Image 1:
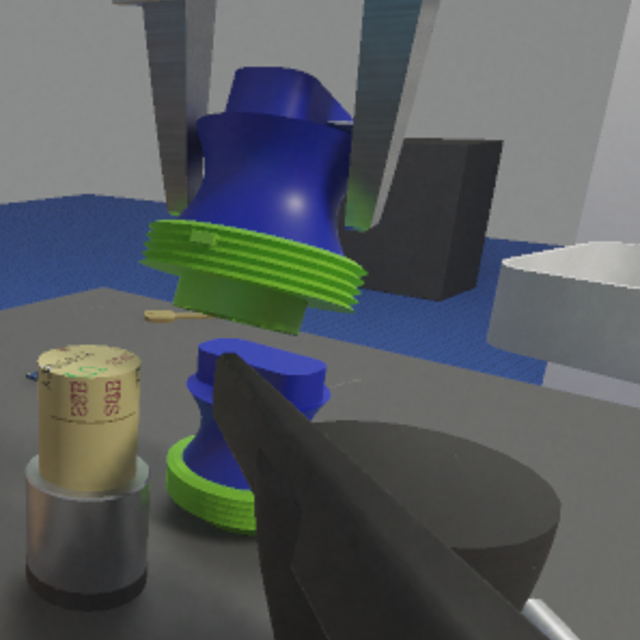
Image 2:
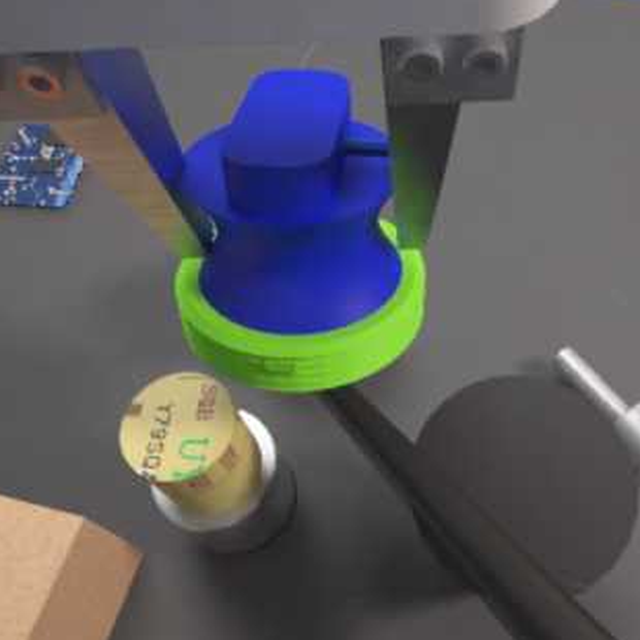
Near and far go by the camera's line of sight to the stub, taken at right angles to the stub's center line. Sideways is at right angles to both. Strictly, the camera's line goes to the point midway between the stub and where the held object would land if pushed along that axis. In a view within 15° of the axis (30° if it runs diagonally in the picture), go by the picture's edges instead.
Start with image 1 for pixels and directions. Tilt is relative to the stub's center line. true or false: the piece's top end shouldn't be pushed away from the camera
true

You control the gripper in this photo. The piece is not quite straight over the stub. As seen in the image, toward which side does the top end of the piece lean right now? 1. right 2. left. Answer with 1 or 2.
1

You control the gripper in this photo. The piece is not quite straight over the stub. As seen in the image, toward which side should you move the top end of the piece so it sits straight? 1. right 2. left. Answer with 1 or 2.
2

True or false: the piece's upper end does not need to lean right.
true

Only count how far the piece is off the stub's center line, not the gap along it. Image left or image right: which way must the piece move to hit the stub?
Image left

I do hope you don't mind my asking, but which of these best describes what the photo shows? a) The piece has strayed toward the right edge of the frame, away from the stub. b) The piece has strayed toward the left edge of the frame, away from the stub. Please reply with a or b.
a
